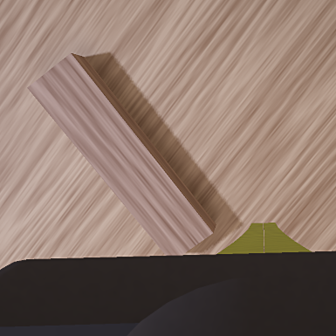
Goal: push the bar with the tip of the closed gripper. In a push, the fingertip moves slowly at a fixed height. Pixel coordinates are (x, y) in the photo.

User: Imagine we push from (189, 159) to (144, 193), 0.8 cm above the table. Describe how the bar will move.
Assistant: It slides, and turns clockwise by about 25° (seen from above).
